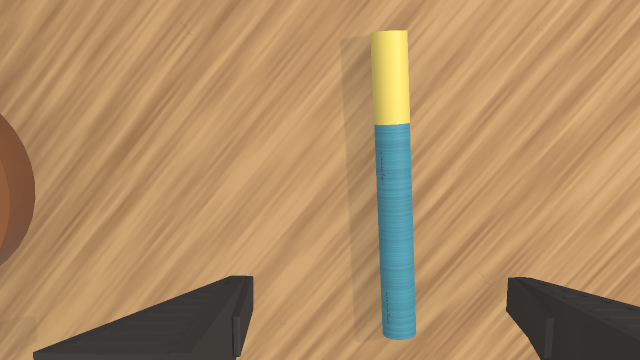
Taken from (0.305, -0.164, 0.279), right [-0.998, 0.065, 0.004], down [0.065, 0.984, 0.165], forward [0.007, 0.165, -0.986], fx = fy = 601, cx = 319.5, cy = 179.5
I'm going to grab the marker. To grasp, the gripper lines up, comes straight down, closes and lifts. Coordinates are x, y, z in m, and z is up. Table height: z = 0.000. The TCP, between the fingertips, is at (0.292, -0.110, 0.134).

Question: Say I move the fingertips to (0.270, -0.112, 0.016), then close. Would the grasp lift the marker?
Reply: No.
